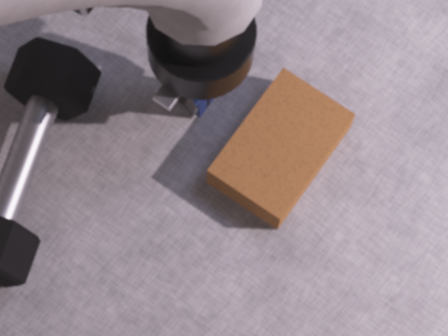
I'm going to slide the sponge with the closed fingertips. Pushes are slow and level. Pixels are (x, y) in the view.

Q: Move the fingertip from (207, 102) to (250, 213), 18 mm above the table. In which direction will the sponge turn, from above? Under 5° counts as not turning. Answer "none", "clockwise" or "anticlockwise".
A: anticlockwise
